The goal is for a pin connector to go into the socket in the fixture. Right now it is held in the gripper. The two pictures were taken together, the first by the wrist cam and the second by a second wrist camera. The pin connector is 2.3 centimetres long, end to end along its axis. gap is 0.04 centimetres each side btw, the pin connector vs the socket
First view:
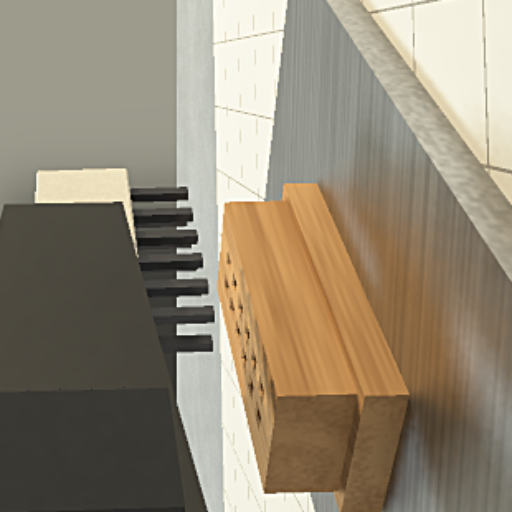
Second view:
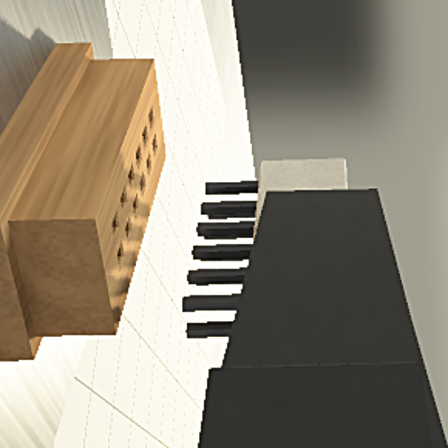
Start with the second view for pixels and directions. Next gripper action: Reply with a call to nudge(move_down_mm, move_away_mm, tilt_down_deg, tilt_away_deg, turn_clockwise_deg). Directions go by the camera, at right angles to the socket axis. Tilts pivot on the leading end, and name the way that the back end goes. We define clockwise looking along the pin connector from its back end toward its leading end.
nudge(-10.7, -9.1, 1, 1, 0)

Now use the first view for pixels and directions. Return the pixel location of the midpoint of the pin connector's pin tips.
(198, 262)

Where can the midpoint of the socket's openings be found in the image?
(242, 333)

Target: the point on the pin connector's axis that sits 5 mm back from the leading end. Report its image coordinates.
(164, 263)

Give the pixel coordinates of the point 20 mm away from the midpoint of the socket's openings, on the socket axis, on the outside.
(110, 336)

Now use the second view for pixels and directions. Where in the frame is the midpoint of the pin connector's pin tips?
(196, 253)

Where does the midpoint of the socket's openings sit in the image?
(137, 181)

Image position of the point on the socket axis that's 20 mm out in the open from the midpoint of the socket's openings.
(276, 178)

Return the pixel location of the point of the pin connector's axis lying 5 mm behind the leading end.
(229, 252)

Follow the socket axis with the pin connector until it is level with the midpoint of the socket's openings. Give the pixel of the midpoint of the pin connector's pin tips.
(148, 255)

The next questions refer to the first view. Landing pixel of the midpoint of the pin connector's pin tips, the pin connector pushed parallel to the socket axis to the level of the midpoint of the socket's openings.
(249, 261)
